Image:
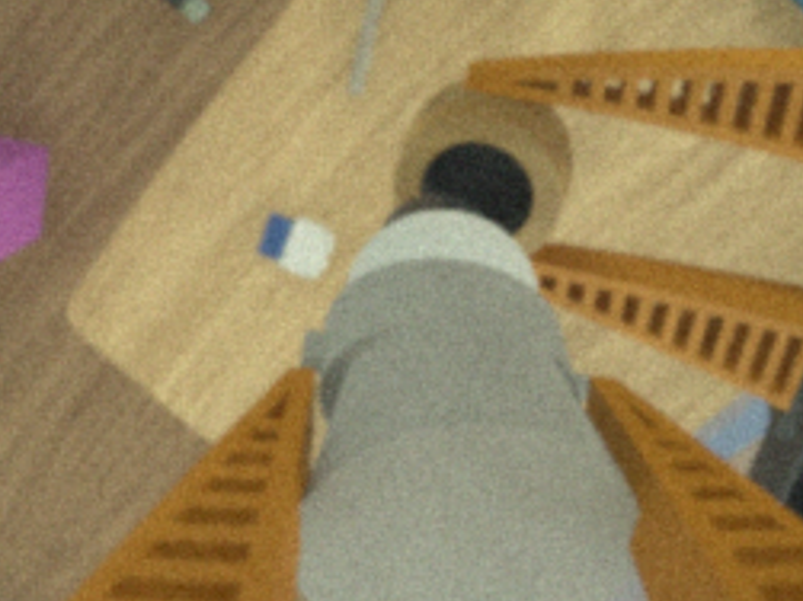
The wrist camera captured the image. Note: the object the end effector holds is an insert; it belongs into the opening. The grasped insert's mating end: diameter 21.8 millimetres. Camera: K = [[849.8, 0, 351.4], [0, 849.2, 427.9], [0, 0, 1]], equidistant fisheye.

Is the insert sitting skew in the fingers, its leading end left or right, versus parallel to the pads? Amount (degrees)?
0°
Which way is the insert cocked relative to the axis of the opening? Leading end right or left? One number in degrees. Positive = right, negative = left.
-13
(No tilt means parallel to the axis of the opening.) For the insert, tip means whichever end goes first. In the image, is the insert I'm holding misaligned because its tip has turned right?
No
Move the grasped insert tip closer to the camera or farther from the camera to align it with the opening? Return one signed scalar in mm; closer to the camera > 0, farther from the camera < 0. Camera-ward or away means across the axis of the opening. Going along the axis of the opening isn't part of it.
6
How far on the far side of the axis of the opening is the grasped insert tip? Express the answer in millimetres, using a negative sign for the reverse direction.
6
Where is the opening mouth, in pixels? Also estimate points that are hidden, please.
(476, 194)
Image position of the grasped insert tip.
(434, 241)
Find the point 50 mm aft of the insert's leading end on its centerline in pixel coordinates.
(452, 405)
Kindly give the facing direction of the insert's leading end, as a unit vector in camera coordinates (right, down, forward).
[0.03, -0.66, 0.75]
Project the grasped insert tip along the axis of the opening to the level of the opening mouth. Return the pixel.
(446, 211)
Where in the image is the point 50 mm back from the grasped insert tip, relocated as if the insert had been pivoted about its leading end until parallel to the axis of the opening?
(372, 398)
